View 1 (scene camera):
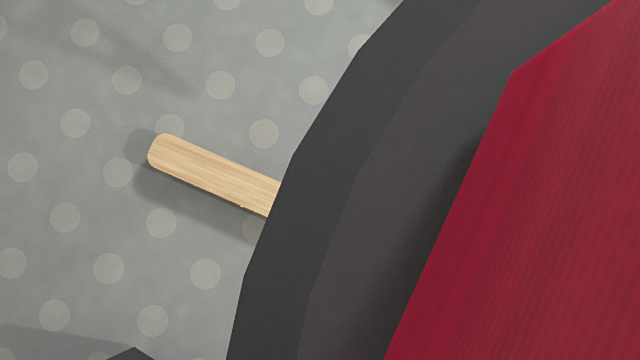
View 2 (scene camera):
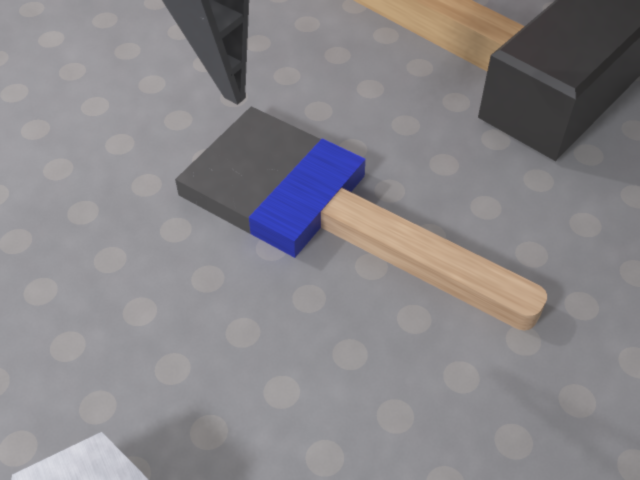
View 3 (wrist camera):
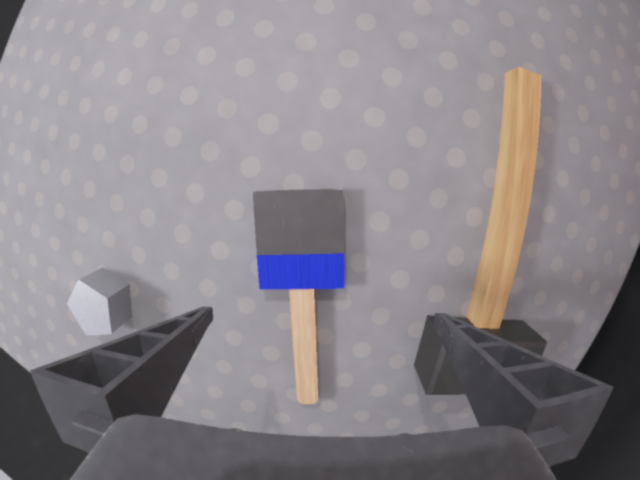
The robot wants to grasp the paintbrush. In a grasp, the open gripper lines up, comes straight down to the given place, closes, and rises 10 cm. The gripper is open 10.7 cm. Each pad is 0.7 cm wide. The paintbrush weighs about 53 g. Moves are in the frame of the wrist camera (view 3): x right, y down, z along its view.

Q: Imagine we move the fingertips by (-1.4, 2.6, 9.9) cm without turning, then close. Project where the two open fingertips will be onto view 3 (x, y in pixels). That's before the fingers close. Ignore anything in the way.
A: (236, 317) and (372, 322)

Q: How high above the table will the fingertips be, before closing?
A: 0.6 cm

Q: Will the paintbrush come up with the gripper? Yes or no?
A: Yes
